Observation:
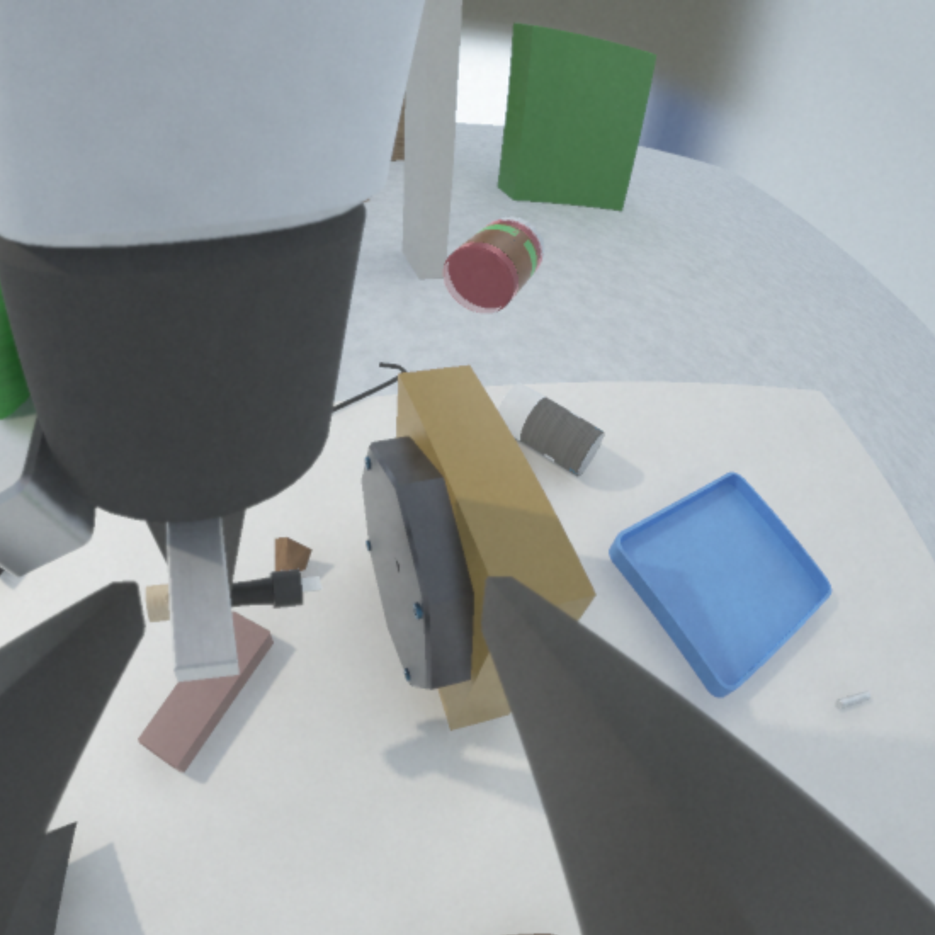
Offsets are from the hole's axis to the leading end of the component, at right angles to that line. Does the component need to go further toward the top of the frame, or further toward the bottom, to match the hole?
Further toward the top
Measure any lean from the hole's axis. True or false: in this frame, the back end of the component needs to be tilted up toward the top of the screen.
False
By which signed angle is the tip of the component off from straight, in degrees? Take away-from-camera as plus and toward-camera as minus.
+8.5°
